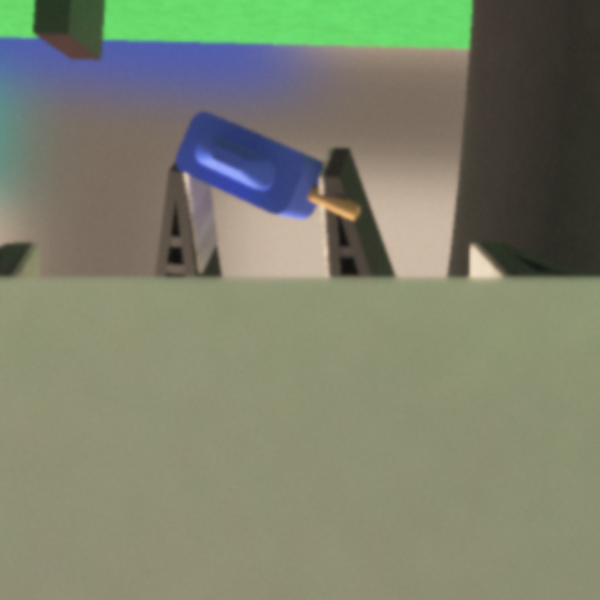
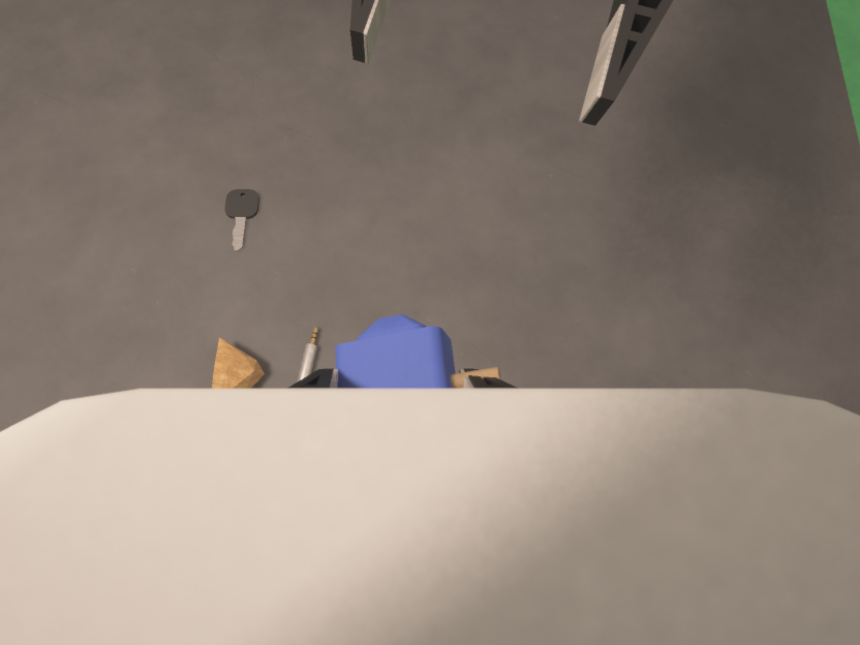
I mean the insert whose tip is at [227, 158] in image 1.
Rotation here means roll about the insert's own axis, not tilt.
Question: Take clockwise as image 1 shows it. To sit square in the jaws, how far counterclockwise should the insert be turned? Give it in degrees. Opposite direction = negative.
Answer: +22
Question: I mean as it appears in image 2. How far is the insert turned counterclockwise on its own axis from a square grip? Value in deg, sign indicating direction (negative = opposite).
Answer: +22
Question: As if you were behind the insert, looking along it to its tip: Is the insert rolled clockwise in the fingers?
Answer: No
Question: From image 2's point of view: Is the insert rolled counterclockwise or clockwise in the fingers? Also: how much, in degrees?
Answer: 22° counterclockwise
